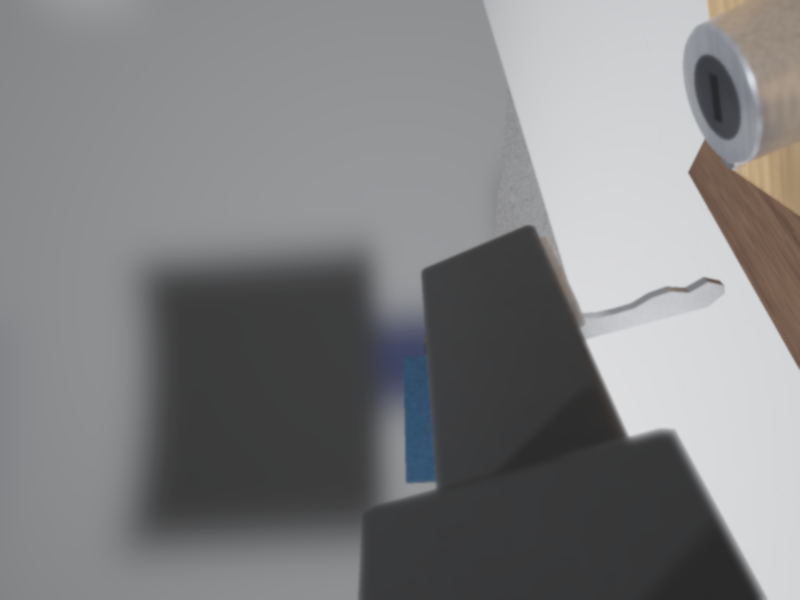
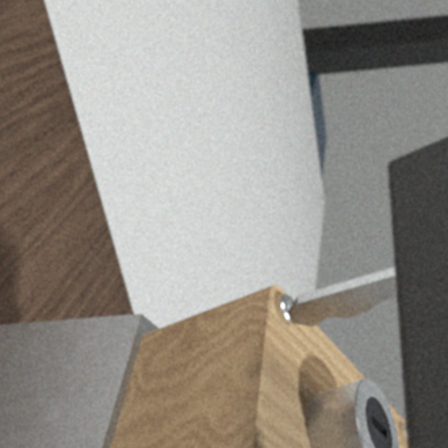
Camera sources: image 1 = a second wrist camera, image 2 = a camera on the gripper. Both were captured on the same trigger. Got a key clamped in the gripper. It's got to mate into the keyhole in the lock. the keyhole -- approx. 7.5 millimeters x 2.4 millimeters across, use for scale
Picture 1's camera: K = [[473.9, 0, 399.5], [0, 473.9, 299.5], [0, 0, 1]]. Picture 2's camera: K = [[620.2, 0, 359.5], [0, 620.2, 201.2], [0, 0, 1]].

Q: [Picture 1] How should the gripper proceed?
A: Swing the key's back end 4.4° toward the bottom of the picture and 3.2° to the far side, pivoting on its tip. Twist it 2.5° counterclockwise, as seen from its back end. Move the key 29.9 mm toward the top of the picture and 25.1 mm to the near side. Then guide it straight in.
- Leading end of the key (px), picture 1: (722, 286)
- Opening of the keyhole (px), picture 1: (716, 98)
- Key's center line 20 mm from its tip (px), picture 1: (616, 315)
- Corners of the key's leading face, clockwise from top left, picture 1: (719, 280), (725, 285), (724, 293), (719, 287)
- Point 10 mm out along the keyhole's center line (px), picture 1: (646, 129)
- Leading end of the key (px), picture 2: (290, 316)
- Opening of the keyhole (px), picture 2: (379, 427)
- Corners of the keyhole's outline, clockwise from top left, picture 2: (371, 414), (386, 429), (387, 440), (371, 424)
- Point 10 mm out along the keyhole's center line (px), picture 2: (422, 414)
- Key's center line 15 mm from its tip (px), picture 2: (369, 293)
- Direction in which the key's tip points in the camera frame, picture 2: [-0.93, 0.30, 0.22]
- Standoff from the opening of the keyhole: 1.7 mm
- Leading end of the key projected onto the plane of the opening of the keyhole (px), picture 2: (282, 319)
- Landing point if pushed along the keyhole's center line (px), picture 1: (732, 283)
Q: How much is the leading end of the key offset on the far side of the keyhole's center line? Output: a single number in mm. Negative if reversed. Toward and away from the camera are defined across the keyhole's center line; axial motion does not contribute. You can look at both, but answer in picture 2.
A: -30.0
